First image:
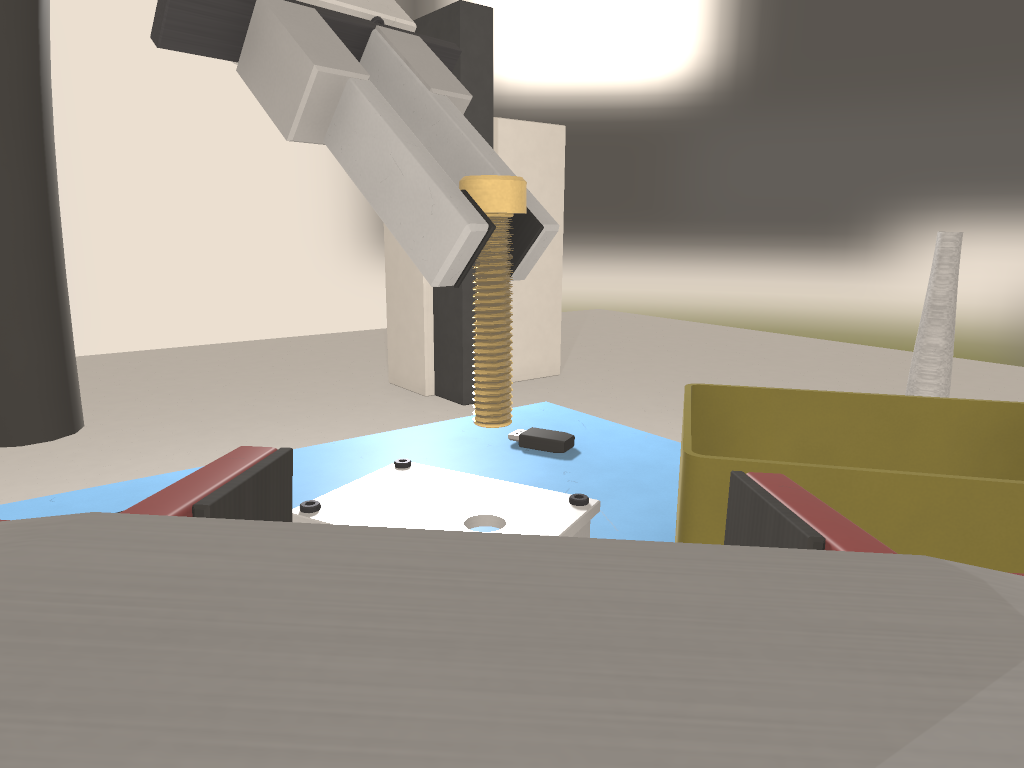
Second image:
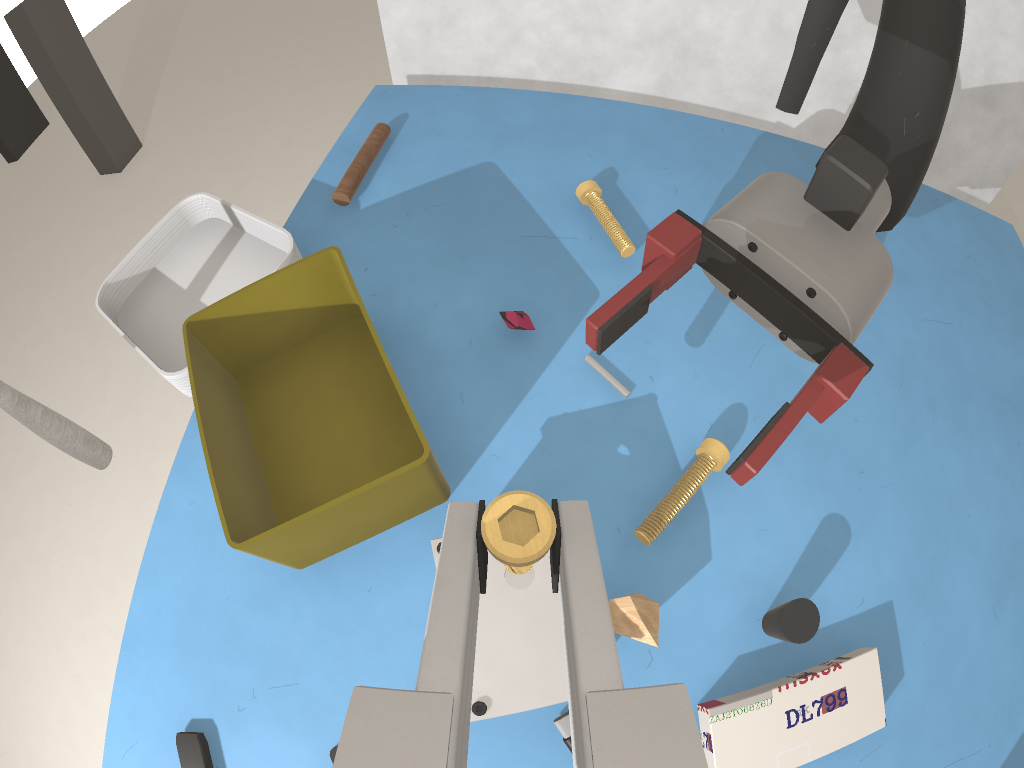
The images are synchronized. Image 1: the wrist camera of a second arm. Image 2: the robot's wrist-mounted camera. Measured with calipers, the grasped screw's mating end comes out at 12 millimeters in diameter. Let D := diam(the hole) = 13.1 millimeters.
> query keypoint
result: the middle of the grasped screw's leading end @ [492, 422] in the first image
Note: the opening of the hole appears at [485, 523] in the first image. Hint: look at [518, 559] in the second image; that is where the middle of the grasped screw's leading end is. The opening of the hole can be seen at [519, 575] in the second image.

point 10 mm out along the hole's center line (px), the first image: [485, 492]
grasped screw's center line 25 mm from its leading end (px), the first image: [492, 339]
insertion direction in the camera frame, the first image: [-0.01, 0.98, 0.22]
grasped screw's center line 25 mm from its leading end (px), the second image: [518, 550]
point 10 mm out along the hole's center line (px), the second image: [519, 572]
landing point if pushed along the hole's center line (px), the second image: [519, 568]
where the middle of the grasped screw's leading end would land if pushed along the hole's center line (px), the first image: [492, 525]
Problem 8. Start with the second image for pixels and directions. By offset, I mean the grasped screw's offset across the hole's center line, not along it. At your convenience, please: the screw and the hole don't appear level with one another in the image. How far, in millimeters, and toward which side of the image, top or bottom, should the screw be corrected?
Toward the bottom, 3 mm
